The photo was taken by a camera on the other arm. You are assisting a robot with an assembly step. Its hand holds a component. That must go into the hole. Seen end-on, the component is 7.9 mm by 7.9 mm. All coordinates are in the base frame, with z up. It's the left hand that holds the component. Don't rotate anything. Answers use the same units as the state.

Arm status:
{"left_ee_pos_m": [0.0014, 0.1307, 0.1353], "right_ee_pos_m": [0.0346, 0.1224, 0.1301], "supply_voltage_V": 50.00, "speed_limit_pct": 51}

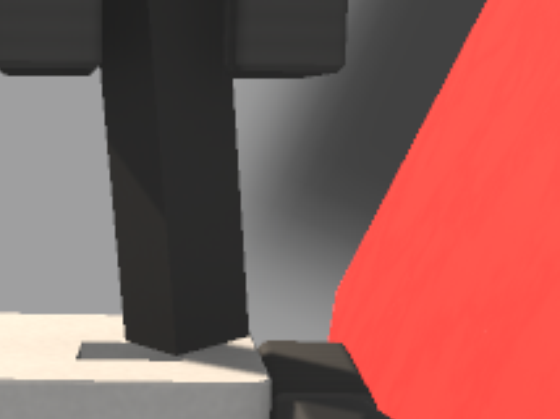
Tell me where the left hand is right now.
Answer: [0.0014, 0.1307, 0.1353]
